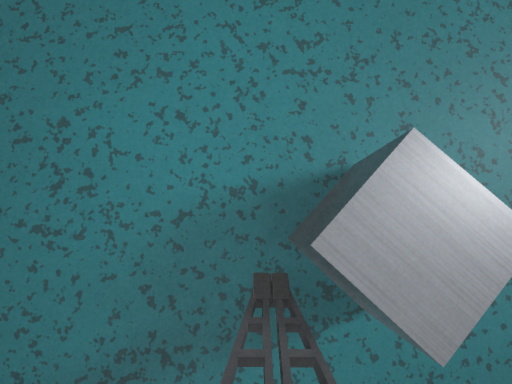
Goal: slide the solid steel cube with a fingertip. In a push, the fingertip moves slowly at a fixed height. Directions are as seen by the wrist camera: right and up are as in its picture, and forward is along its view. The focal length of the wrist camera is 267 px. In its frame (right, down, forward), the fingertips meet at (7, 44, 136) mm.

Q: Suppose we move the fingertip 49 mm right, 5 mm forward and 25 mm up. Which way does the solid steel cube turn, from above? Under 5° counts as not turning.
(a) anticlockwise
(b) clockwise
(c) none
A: b

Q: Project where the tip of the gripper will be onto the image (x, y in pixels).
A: (362, 226)

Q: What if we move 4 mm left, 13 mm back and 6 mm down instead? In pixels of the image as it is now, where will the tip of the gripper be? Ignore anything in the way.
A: (263, 298)

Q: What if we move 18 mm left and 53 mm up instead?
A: (234, 173)
